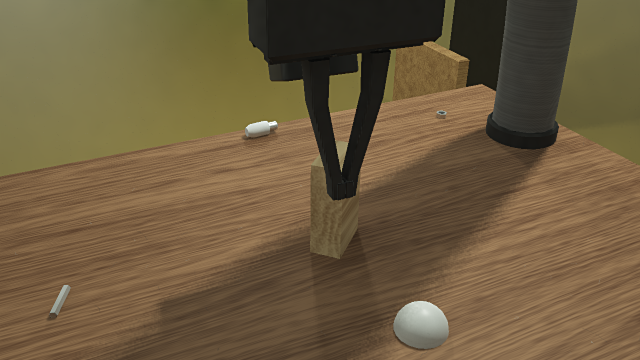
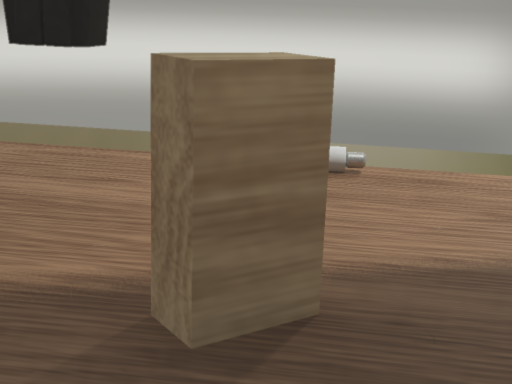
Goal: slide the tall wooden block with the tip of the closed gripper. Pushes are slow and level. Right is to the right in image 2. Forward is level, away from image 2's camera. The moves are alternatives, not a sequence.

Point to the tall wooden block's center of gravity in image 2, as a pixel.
[239, 191]

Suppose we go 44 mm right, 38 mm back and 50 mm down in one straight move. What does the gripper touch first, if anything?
Nothing

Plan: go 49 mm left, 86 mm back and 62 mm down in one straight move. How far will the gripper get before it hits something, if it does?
All the way

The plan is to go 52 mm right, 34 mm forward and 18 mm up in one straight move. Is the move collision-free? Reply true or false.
true
